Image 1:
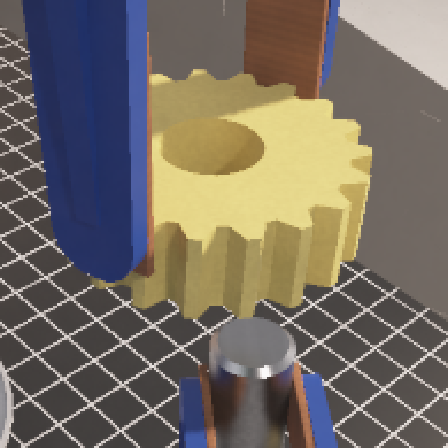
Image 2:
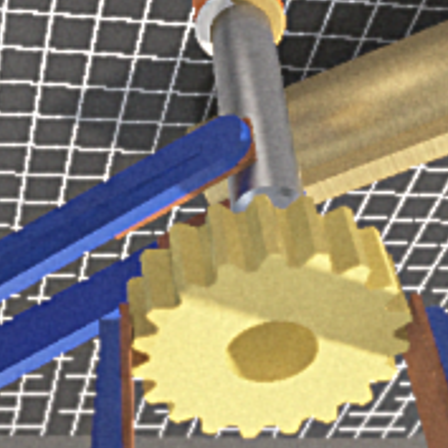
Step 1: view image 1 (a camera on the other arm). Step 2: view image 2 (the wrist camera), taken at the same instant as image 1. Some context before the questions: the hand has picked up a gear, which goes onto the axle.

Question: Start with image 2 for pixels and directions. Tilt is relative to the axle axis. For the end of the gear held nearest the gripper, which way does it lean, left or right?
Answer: right

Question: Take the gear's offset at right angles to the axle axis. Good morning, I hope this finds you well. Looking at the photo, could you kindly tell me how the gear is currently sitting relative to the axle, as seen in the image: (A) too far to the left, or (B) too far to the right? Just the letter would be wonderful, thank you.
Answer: A

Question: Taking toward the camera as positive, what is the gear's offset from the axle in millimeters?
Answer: 7 mm

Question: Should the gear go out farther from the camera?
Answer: Yes

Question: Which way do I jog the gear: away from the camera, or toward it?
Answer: away
